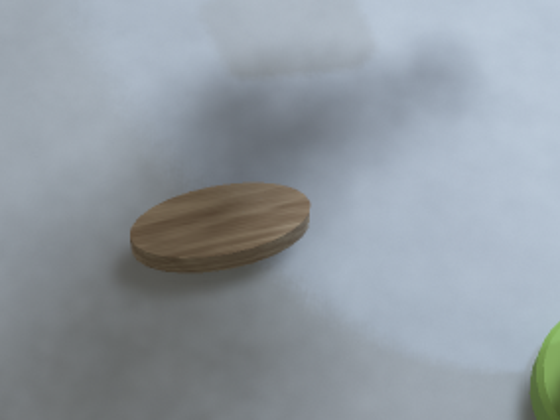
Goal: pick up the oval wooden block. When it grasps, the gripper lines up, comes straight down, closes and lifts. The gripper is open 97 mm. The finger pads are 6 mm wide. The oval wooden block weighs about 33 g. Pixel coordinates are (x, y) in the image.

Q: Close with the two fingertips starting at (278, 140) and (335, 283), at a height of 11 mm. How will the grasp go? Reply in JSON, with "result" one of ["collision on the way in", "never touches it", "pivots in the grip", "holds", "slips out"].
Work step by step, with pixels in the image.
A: Way in: clear.
The fingers overlap it by 5 mm from their tips.
They meet a corner or a slope.
That's too steep for friction to hold.
Answer: {"result": "slips out"}
